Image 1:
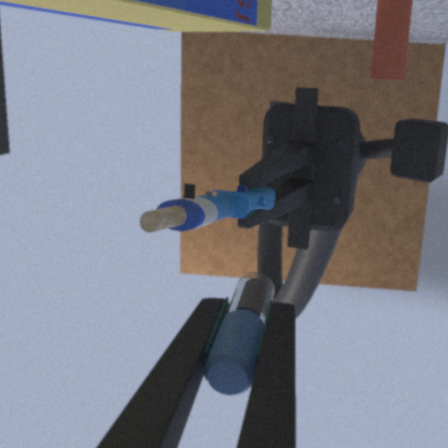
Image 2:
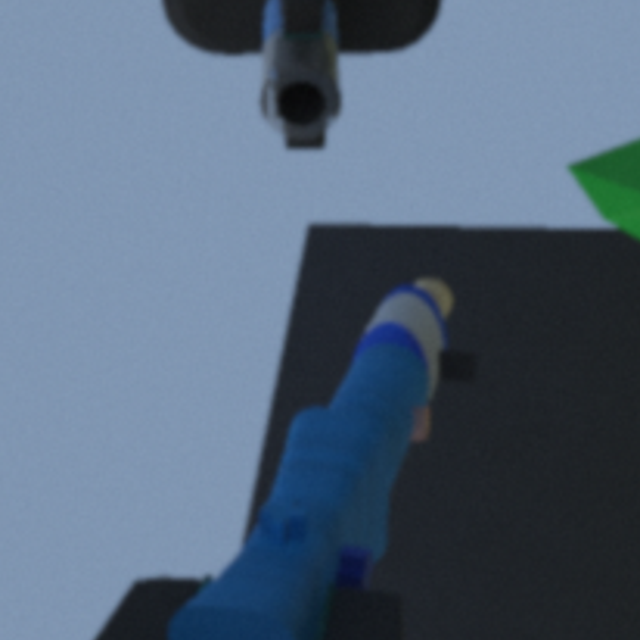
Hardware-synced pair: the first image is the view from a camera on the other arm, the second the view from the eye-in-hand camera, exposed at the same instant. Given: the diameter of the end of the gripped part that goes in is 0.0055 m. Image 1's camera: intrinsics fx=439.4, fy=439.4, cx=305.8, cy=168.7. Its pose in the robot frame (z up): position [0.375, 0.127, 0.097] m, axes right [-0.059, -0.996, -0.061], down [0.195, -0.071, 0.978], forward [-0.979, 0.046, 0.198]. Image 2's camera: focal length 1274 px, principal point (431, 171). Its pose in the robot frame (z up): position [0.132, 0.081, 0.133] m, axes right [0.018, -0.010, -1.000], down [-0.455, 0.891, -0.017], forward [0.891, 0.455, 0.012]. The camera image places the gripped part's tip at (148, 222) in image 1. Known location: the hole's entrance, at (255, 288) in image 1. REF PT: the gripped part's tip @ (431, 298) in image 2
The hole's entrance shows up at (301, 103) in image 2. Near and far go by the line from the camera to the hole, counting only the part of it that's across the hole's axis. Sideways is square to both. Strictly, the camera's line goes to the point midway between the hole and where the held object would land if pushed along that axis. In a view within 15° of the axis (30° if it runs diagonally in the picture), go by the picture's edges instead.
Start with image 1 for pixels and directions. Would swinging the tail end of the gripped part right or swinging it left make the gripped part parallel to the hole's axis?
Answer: left
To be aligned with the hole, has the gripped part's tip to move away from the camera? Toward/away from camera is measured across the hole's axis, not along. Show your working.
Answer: Image 1: tip at (148, 222), hole at (255, 288)
Image 2: tip at (431, 298), hole at (301, 103)
Let g be the gap along the axis, d the offset away from image 1's camera, and s the offset to the right in image 1
s ≈ -31.7 mm
In image 1 it looks 7.7 mm out along the axis: 0.56 g - 0.8 d - 0.2 s = 7.7
In image 2 it looks 25.1 mm out along the axis: 0.41 g + 0.45 d - 0.8 s = 25.1
Solving: g = 0.7 mm, d = -1.2 mm
So: yes
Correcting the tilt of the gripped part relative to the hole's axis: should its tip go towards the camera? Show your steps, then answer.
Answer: Tip at (148, 222)
50 mm back along its center line: (229, 203)
If it were straight, that would be at (205, 163)
The difference has a component of 19.4 px away from the camera
At about 2.55 px/mm, that's 19.4 / 2.55 = 7.6 mm
Its tail end leans asin(7.6 / 50) = 9° that way, so its tip points towards the camera
So: no
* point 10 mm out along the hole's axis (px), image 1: (262, 267)
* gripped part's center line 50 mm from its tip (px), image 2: (334, 495)
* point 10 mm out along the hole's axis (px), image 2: (301, 140)
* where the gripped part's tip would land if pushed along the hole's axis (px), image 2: (430, 294)
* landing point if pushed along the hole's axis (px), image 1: (147, 223)
